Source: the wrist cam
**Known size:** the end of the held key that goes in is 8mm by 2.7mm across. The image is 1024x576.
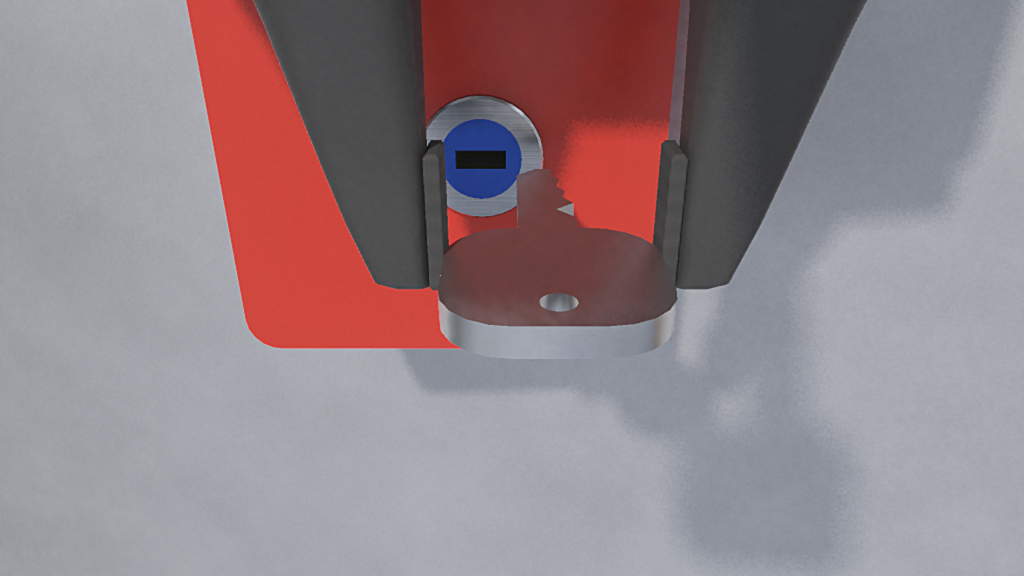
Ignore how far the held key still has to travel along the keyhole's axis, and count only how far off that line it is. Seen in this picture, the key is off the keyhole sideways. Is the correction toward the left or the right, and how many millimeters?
Toward the left, 10 mm

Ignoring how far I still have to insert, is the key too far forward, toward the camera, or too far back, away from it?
It's too far forward.

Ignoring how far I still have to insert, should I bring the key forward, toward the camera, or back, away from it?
I should bring it back.
